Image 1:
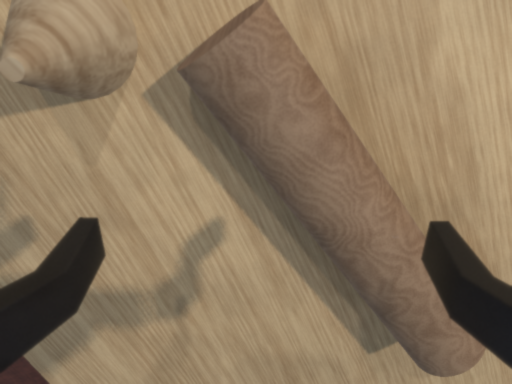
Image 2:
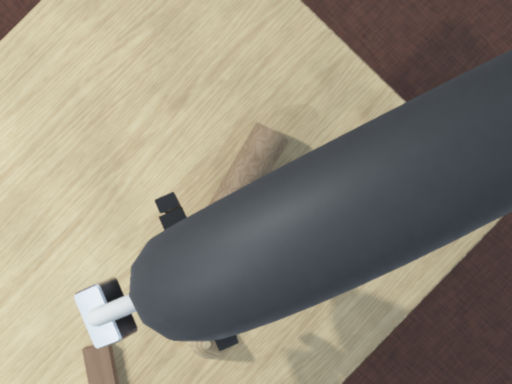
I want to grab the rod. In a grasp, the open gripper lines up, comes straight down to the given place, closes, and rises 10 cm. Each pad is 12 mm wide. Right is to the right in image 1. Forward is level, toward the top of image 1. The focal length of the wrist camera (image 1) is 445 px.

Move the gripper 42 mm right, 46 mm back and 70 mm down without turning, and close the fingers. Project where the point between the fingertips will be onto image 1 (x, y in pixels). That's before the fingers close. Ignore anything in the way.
[357, 230]

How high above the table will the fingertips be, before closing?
20 mm

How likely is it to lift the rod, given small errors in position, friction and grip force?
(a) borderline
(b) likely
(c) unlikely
a

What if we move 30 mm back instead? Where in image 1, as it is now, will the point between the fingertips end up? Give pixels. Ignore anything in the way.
[261, 325]

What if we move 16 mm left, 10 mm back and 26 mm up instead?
[187, 347]
